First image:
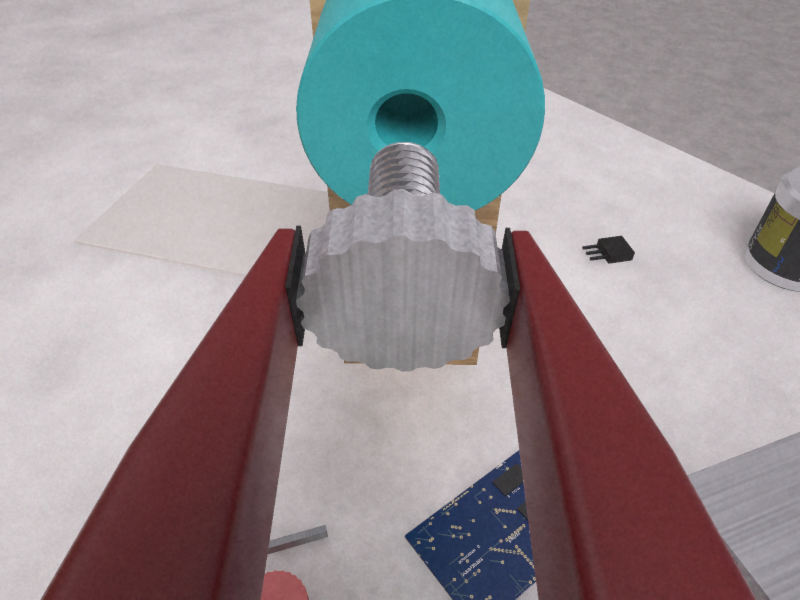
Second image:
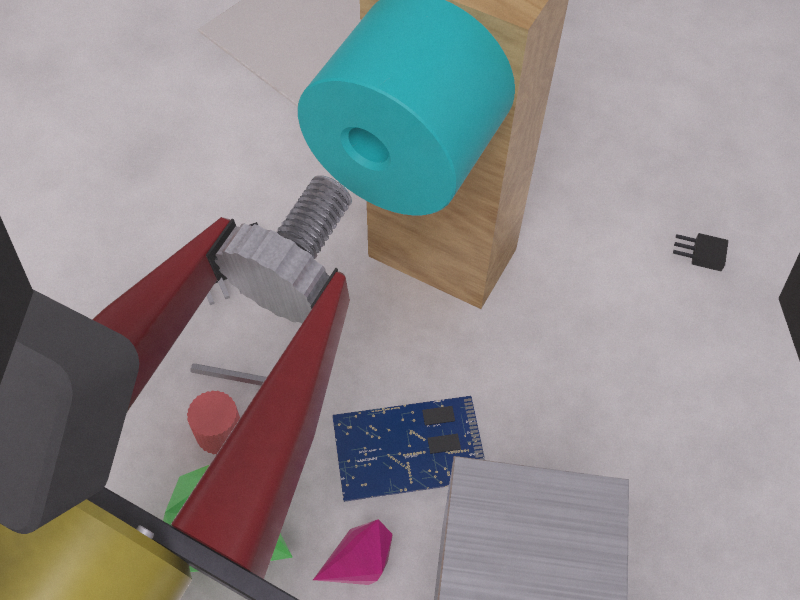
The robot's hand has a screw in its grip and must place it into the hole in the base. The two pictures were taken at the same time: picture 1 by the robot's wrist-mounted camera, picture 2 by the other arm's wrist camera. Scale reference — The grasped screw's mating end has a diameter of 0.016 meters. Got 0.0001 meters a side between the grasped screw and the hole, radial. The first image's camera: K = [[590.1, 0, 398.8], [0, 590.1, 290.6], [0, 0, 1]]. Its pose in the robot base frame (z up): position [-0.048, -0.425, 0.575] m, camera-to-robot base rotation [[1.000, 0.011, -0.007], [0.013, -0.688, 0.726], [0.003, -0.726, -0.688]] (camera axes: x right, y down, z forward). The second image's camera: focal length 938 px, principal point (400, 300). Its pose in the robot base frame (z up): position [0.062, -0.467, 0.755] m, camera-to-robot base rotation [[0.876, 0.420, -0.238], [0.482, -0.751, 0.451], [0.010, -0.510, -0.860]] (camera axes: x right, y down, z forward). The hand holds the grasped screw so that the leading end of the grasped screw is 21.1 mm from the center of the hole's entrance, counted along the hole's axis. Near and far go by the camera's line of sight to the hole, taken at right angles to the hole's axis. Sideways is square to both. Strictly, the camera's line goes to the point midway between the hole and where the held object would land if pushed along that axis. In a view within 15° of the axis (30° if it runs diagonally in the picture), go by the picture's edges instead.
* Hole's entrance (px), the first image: (406, 127)
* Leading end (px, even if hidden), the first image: (404, 169)
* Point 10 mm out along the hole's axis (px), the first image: (406, 147)
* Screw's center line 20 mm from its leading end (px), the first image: (403, 229)
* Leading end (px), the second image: (332, 189)
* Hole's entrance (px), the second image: (365, 149)
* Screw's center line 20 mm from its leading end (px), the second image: (302, 235)
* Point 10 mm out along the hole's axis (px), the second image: (350, 169)
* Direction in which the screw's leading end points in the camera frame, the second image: [0.48, -0.80, 0.37]
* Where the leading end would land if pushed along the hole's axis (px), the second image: (364, 147)
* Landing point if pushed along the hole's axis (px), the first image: (404, 124)
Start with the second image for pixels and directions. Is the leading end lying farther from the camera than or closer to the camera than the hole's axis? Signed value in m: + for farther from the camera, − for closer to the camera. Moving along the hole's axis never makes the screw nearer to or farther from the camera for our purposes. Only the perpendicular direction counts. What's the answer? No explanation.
-0.0005
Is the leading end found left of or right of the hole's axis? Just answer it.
Left
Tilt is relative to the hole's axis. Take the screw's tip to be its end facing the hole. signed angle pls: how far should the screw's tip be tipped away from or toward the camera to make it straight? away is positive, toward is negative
+5°
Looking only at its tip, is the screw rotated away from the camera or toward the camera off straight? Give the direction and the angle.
Toward the camera, 5°
